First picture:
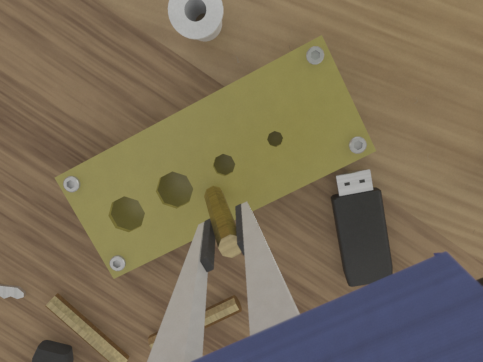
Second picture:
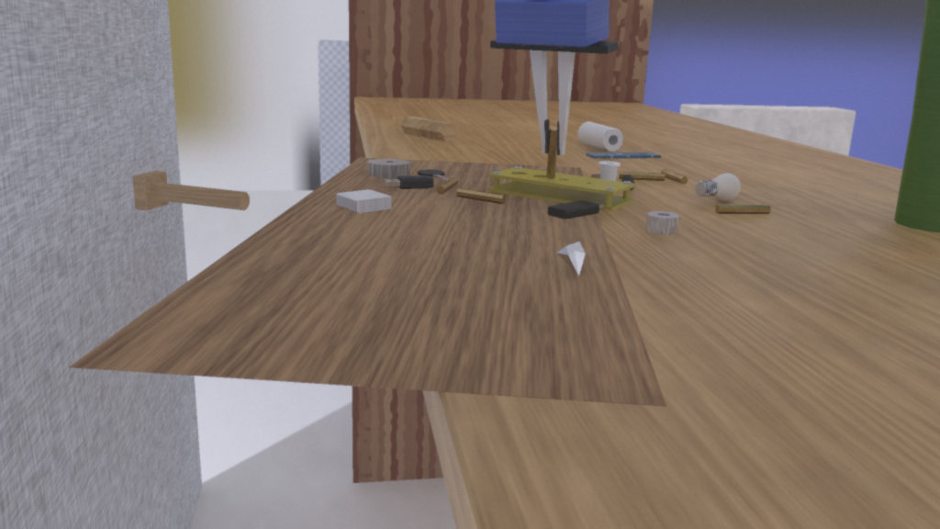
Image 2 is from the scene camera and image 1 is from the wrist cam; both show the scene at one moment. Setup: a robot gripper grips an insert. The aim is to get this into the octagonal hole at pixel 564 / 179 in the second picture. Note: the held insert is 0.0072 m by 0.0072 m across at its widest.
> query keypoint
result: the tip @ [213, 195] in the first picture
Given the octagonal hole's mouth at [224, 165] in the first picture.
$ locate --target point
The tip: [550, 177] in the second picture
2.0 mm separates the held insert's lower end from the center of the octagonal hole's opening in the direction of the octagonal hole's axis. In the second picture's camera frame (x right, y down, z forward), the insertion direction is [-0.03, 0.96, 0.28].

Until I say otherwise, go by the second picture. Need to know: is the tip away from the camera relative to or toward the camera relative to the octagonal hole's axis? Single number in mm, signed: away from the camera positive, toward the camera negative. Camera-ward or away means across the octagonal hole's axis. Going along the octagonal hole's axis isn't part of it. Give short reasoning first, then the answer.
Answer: Tip at [550, 177], octagonal hole at [564, 179]
Gap along the axis ≈ 2.0 mm
Pushed straight in, it lands at [550, 179]
Its miss has a component of 0.8 px toward the camera
Scale that way ≈ 0.2 px/mm
Offset = 0.8 / 0.2 = 4.0 mm
Final answer: -4.0
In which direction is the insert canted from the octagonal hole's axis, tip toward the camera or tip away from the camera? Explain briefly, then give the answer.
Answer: If it were straight, the insert would be seen about 80° from end-on
It's seen about 65° from end-on
Its tail end leans 80 - 65 = 15° toward the camera, so its tip points away from the camera
Final answer: Away
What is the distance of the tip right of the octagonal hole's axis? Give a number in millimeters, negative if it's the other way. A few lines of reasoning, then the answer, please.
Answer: Tip at [550, 177], octagonal hole at [564, 179]
Gap along the axis ≈ 2.0 mm
Pushed straight in, it lands at [550, 179]
Its miss has a component of 13.6 px left
Scale that way ≈ 1.16 px/mm
Offset = 13.6 / 1.16 = 11.7 mm
Final answer: -11.7
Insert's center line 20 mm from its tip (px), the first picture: [220, 214]
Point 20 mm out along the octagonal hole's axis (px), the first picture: [219, 173]
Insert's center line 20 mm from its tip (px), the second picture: [552, 155]
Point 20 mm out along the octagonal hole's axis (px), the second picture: [565, 156]
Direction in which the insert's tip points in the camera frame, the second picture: [-0.02, 0.85, 0.52]
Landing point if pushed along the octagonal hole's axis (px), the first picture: [214, 193]
